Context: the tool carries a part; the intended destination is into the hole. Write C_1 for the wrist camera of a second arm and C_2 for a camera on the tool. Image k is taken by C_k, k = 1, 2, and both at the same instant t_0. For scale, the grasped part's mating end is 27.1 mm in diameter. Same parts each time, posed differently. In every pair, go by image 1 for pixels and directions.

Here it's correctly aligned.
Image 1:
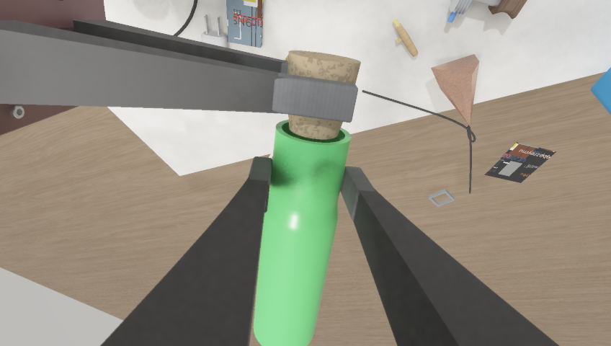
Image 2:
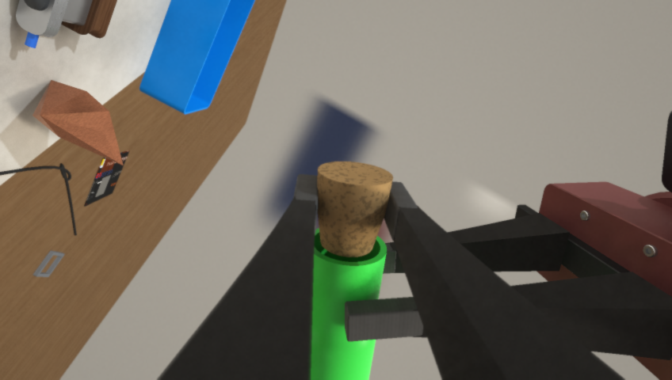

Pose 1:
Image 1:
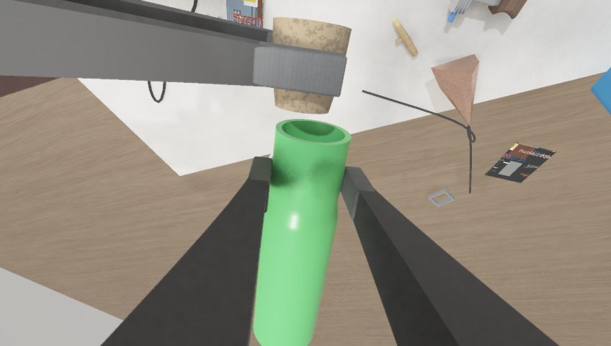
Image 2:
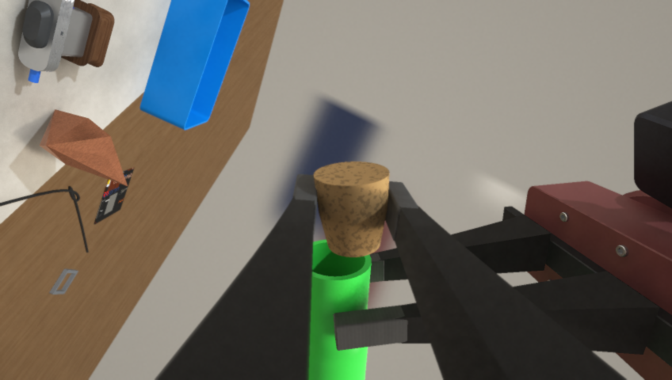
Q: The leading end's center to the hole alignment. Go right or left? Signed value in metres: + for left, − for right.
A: -0.0061
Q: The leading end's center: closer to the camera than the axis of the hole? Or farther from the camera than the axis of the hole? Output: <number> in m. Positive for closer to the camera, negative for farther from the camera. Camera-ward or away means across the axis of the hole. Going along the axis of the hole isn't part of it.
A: 0.0080
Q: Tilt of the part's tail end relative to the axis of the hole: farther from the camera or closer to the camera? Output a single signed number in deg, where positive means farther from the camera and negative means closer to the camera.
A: 5.3
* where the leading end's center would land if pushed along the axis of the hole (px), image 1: [298, 134]

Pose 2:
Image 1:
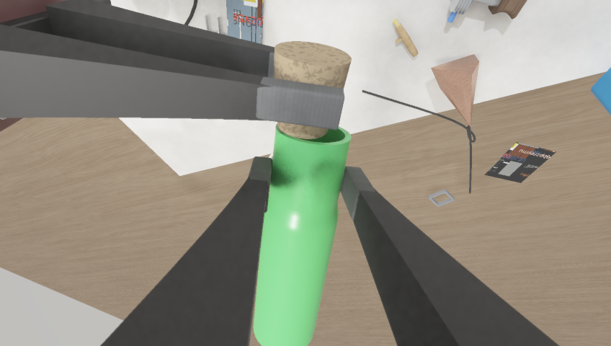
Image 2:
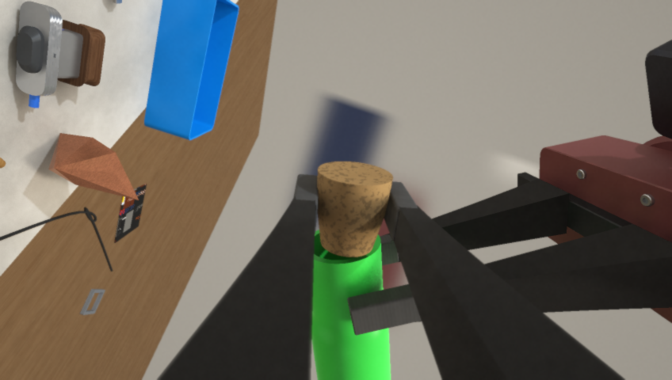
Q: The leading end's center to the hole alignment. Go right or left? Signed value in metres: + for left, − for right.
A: -0.0049
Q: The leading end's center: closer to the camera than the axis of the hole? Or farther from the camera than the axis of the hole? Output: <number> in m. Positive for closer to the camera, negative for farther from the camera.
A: 0.0021
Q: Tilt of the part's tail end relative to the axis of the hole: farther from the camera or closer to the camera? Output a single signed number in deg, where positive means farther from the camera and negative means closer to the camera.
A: -10.5
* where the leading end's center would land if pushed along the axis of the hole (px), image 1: [302, 130]

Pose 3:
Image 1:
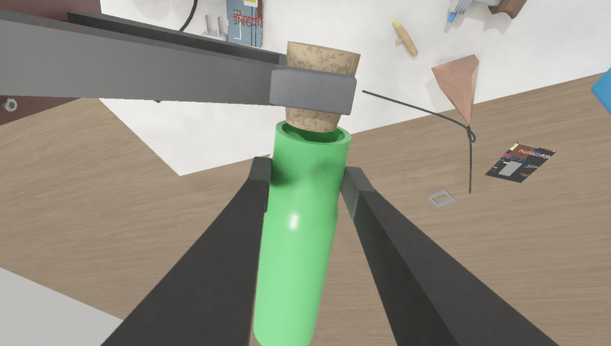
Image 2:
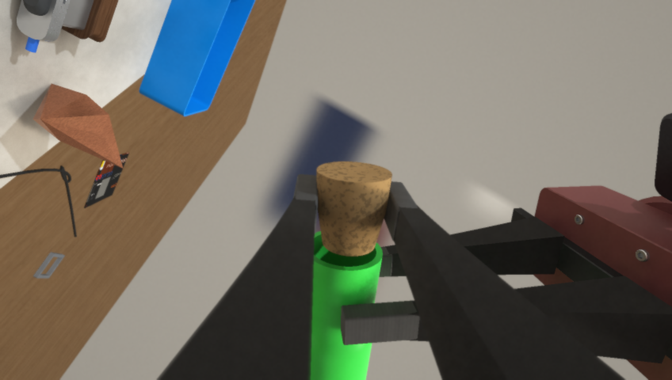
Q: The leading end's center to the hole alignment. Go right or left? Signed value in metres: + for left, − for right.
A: -0.0016
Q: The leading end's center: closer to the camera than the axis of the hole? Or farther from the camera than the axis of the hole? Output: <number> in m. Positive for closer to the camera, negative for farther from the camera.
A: 0.0019
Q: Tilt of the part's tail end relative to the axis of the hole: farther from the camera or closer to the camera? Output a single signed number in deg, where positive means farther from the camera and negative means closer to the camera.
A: 2.2
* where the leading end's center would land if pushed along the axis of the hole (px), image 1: [309, 131]

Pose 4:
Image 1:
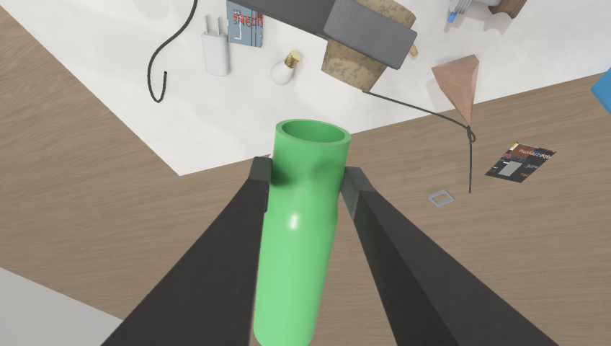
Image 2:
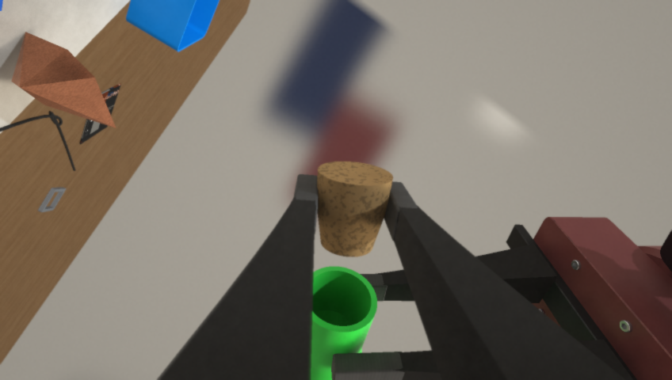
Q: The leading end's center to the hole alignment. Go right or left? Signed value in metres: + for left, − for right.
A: 0.0095
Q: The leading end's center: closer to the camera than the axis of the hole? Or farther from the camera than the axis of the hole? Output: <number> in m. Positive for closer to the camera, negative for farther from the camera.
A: -0.0016
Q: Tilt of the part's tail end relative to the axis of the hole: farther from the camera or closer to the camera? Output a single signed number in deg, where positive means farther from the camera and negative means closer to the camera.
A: 5.0
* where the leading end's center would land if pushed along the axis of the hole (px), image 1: [335, 133]

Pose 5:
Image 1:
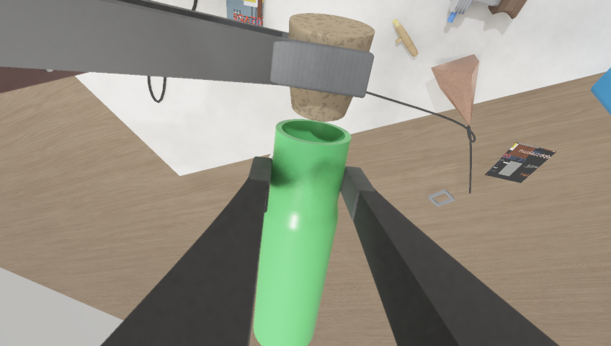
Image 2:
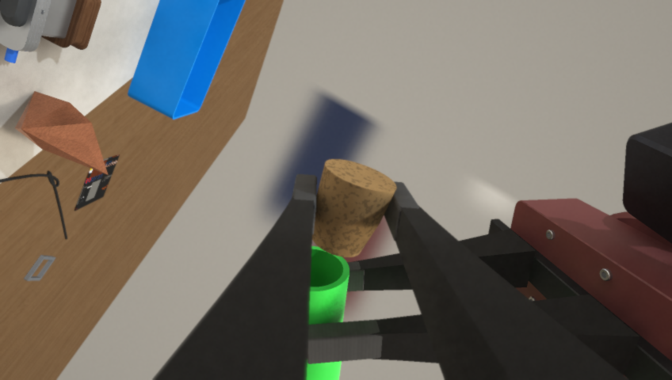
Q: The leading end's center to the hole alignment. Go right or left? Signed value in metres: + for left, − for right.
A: 0.0007
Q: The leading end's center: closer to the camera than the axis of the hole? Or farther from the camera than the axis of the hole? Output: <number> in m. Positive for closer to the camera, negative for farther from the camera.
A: 0.0097
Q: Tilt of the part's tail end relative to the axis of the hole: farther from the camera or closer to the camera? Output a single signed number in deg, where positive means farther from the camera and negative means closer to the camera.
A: -12.1
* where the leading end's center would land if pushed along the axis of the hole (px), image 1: [314, 138]
